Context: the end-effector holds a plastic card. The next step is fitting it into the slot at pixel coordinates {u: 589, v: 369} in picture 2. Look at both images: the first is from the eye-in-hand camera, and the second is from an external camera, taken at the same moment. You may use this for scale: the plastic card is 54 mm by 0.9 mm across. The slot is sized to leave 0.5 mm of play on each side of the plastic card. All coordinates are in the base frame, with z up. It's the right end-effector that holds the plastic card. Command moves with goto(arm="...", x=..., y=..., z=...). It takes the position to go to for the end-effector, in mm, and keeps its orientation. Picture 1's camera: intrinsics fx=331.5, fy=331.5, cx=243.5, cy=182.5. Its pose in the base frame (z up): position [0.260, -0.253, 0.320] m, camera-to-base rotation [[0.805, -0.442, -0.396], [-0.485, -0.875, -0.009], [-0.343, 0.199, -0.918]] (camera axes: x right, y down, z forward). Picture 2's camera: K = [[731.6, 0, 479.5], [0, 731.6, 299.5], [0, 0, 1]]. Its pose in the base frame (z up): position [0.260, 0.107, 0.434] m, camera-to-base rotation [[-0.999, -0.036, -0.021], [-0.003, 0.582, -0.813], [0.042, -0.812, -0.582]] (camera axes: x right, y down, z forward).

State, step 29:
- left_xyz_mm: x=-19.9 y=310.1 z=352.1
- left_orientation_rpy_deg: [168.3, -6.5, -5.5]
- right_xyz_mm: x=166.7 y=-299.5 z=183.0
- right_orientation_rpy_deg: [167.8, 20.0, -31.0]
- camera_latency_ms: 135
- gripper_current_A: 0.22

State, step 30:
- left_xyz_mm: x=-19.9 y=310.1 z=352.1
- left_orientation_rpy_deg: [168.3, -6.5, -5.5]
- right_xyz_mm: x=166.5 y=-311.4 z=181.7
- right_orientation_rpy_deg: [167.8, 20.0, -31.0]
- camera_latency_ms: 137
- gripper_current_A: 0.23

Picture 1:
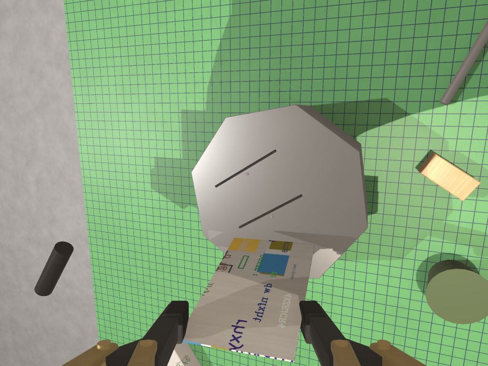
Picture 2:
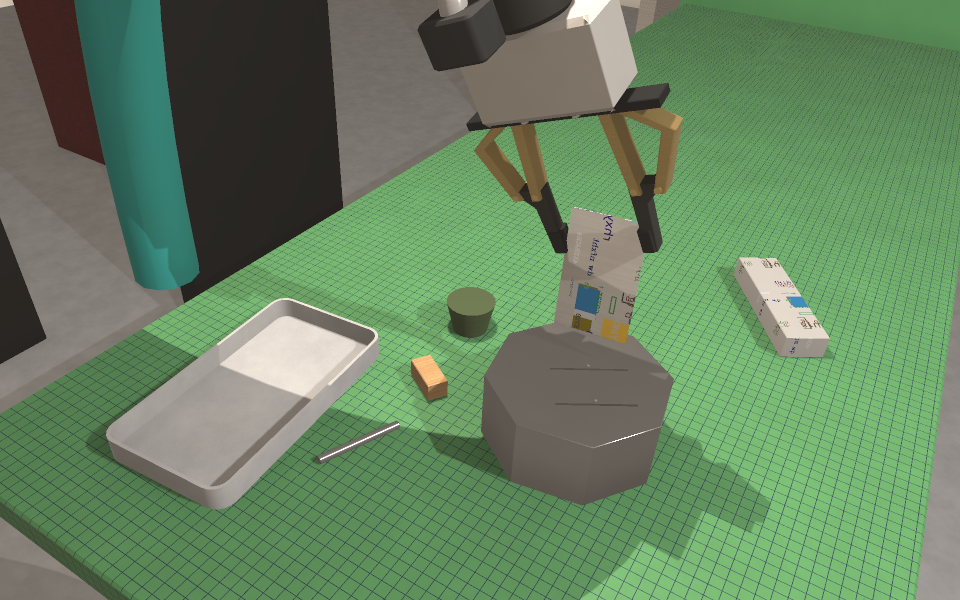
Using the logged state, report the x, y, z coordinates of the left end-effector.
x=-19.9 y=310.1 z=352.1
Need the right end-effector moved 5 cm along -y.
goto(arm="right", x=166.5, y=-361.4, z=181.7)
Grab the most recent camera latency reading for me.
137 ms
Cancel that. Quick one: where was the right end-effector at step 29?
x=166.7 y=-299.5 z=183.0
